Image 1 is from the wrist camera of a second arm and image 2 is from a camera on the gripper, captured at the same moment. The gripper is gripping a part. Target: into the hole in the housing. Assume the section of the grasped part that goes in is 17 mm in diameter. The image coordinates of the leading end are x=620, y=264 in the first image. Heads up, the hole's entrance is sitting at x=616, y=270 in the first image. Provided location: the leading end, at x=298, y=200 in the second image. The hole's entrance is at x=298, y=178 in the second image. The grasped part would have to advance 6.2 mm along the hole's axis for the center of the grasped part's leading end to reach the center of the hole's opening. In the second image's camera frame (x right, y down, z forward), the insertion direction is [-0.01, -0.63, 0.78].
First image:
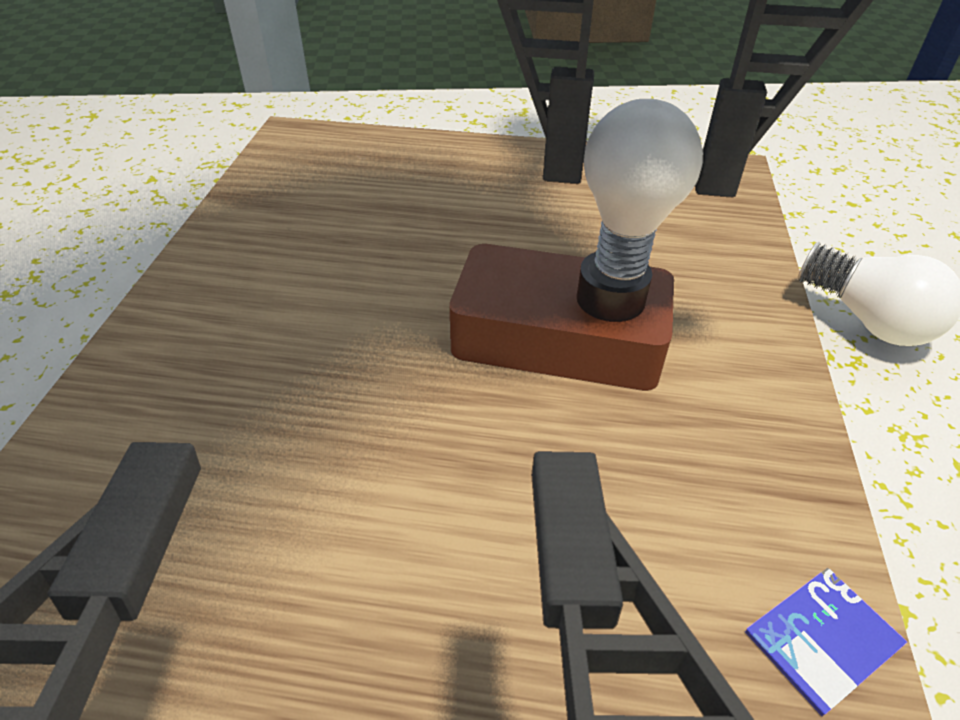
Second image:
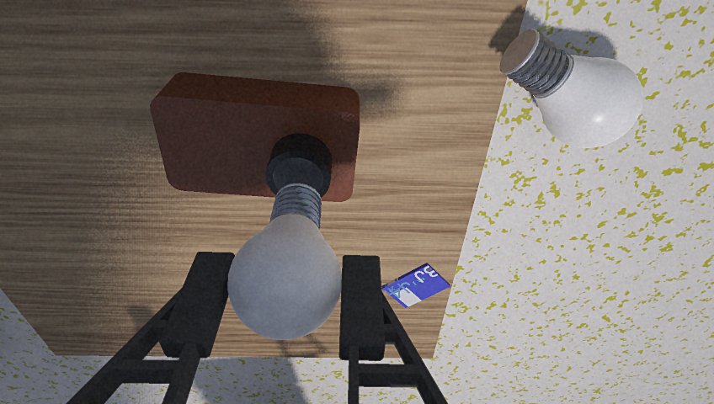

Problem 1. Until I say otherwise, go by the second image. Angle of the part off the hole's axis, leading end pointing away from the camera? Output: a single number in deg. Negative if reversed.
-1
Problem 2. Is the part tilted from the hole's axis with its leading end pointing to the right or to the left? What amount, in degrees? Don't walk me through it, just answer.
Left, 1 degree
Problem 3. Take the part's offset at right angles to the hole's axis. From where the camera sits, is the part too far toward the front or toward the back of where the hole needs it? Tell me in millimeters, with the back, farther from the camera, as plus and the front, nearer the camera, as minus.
+4.8 mm
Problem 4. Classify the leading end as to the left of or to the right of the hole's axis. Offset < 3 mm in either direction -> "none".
none
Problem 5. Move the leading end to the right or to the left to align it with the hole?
Left
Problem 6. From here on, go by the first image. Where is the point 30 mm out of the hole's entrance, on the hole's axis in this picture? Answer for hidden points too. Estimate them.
x=631, y=190
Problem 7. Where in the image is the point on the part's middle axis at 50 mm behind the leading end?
x=651, y=115
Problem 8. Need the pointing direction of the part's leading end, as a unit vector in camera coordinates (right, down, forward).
[-0.01, 0.70, 0.72]
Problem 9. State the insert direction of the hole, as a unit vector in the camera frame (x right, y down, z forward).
[-0.01, 0.71, 0.71]
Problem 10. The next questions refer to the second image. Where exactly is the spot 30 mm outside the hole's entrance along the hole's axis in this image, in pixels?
x=287, y=236
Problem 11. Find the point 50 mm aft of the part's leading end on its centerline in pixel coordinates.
x=280, y=320
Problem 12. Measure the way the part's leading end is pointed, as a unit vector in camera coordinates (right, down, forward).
[-0.01, -0.64, 0.77]
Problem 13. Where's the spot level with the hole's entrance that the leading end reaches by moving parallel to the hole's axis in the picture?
x=300, y=189
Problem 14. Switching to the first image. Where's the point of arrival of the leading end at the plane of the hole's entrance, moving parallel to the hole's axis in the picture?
x=617, y=279
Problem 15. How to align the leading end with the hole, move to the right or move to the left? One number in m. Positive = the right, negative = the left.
-0.0011
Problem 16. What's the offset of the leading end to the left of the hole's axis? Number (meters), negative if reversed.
-0.0011
